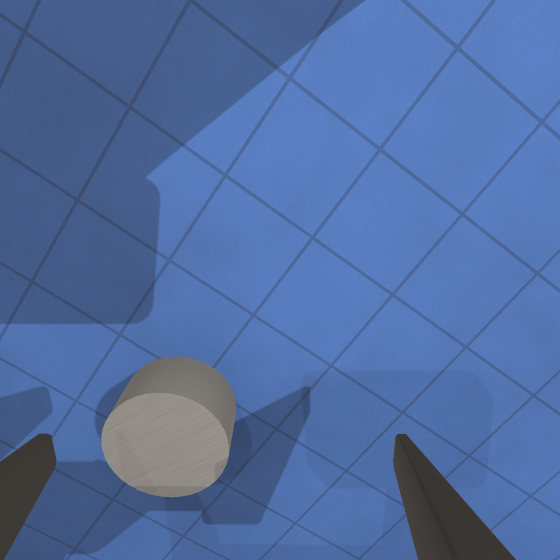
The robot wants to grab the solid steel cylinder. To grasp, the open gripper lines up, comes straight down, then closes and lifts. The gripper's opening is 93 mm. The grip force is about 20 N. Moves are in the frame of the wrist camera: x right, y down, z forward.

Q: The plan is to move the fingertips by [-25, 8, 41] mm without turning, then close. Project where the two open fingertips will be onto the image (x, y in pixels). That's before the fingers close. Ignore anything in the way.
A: [42, 428] and [296, 428]

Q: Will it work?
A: Yes

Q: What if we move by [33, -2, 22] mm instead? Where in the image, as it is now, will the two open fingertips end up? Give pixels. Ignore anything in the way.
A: [191, 415] and [480, 415]

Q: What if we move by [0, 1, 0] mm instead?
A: [54, 451] and [394, 452]

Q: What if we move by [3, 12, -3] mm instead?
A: [59, 498] and [408, 499]

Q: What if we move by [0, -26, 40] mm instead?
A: [110, 333] and [365, 333]

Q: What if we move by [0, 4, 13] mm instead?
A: [76, 444] and [382, 445]

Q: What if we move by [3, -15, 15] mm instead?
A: [88, 382] and [392, 382]
